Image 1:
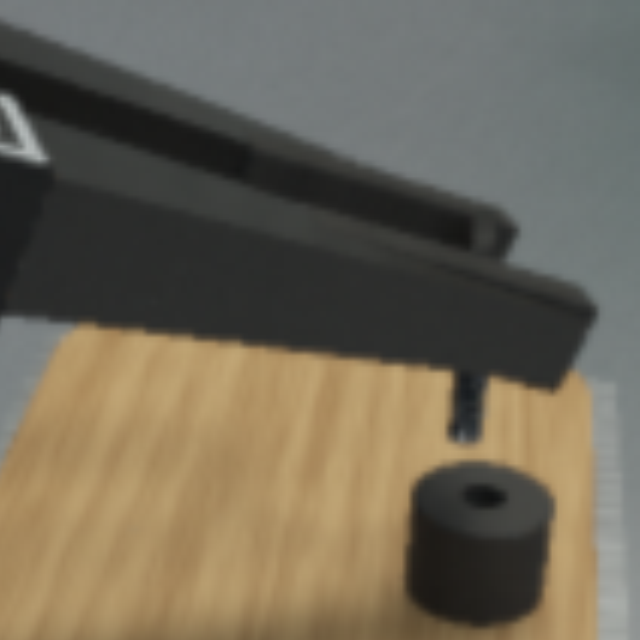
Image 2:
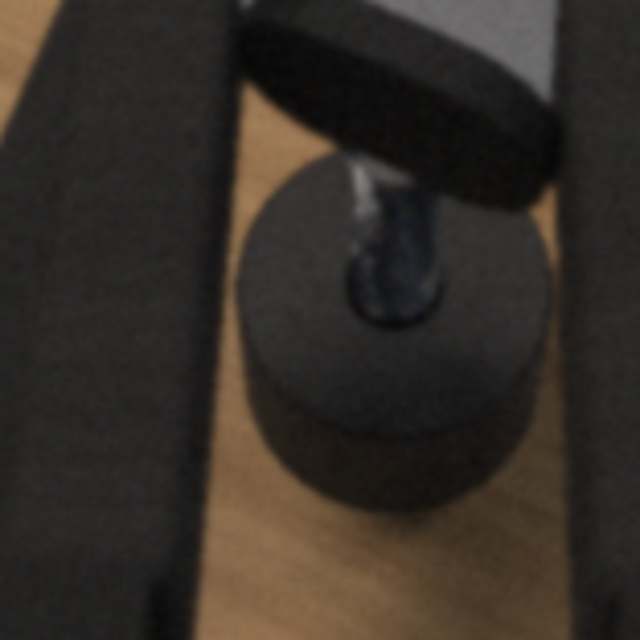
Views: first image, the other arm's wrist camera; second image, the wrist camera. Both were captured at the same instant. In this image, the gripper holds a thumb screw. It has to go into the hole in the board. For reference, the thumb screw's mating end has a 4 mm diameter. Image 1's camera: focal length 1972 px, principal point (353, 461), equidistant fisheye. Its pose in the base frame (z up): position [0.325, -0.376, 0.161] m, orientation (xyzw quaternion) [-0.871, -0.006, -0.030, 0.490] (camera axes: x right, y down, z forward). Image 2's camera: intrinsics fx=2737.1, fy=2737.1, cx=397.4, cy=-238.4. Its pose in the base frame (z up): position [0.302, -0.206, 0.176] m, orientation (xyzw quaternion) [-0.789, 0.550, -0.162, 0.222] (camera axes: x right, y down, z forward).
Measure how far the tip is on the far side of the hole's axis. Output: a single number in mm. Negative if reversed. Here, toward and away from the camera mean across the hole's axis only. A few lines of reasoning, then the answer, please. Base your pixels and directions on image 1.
Image 1: tip at (464, 438), hole at (483, 496)
Image 2: tip at (394, 282), hole at (394, 283)
Let g be the gap along the axis, d the offset away from image 1's camera, and s the offset to the right in image 1
s ≈ -2.8 mm
In image 1 it looks 6.1 mm out along the axis: 0.85 g + 0.53 d = 6.1
In image 2 it looks 0.0 mm across the axis (right is positive): -0.9 d + 0.44 s = 0.0
Solving: g = 8.0 mm, d = -1.4 mm
=> -1.4

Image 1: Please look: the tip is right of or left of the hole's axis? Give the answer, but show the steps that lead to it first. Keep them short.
Tip at (464, 438), hole at (483, 496)
Gap along the axis ≈ 8.1 mm
Pushed straight in, it lands at (458, 500)
Its miss has a component of 25.0 px left
Scale that way ≈ 8.95 px/mm
Offset = 25.0 / 8.95 = 2.8 mm
=> Left
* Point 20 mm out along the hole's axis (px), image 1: (500, 339)
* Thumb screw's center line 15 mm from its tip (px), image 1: (476, 317)
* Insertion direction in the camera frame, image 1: [-0.06, 0.85, 0.52]
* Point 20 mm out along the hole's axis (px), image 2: (398, 118)
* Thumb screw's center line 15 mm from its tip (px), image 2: (396, 154)
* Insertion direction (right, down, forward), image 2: [-0.01, 0.53, 0.85]
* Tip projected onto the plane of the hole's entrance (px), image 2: (392, 341)
